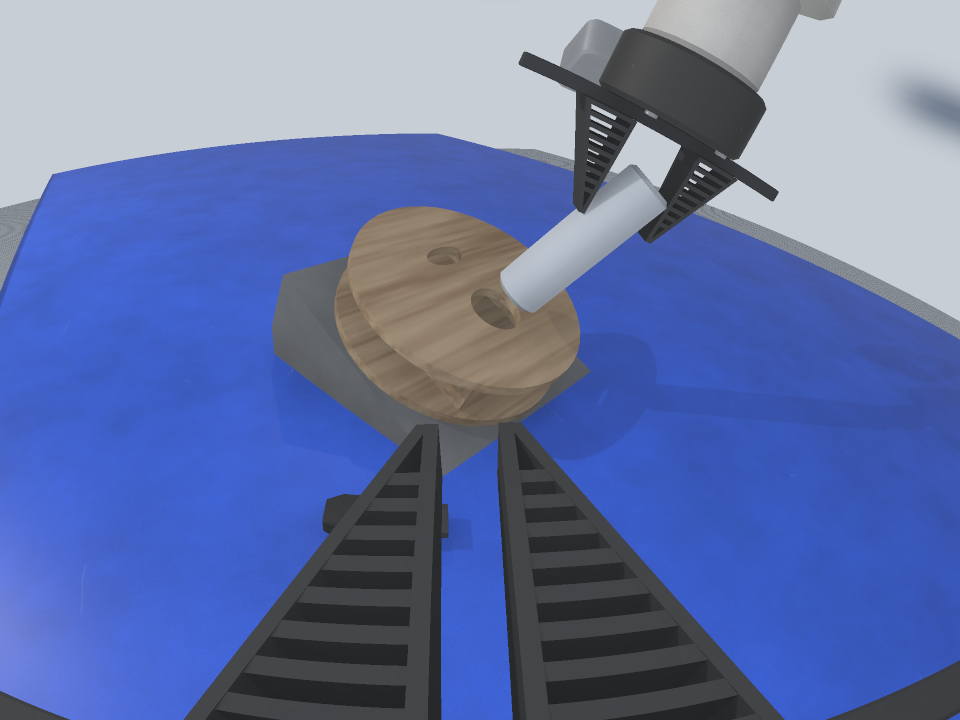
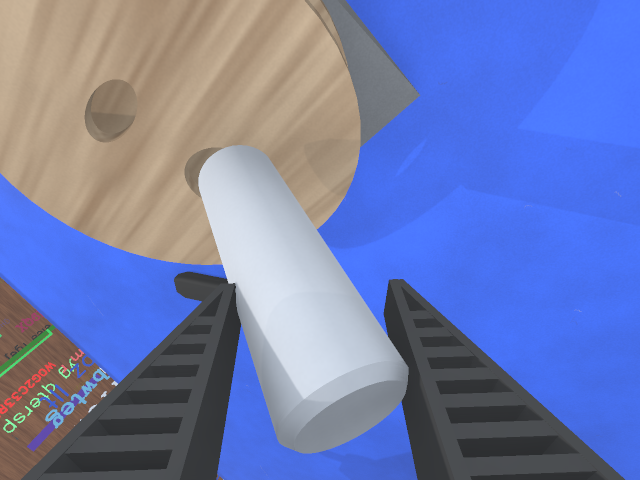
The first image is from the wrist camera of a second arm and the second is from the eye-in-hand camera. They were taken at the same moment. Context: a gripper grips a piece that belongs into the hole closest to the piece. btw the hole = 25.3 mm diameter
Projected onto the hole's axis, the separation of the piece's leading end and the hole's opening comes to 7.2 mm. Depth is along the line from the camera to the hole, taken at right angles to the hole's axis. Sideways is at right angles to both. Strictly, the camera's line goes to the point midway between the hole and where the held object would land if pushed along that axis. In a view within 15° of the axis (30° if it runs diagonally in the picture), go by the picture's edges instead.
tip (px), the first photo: [515, 294]
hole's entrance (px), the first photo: [496, 308]
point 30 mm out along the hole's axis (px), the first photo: [527, 260]
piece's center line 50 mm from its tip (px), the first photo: [599, 225]
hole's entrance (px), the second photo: [223, 179]
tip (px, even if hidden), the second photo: [237, 178]
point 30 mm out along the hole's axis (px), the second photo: [210, 245]
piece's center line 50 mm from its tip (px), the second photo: [290, 289]
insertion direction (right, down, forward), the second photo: [-0.06, -0.75, 0.66]
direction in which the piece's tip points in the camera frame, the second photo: [-0.40, -0.61, 0.68]
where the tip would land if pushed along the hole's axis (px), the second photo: [239, 164]
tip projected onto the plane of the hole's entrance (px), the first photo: [508, 304]
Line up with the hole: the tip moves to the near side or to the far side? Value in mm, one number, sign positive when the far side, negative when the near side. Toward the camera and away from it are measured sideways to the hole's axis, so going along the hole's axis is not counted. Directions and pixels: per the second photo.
7.5
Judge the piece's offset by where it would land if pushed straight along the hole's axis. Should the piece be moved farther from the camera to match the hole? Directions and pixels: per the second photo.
Yes
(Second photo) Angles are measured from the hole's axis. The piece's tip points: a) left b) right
a
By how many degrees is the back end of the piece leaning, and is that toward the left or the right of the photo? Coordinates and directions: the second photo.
16.8°, toward the right.
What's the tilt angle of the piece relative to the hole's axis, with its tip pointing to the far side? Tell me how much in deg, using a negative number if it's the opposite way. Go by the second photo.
13.0
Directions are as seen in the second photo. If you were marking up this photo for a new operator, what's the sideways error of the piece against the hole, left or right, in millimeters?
Right, 4.3 mm
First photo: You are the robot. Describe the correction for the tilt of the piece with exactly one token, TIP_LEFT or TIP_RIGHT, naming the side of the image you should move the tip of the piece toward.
TIP_RIGHT
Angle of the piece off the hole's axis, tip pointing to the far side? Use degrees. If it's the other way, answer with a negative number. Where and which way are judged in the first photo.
-14.1
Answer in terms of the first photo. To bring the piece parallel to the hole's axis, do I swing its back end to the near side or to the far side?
near side
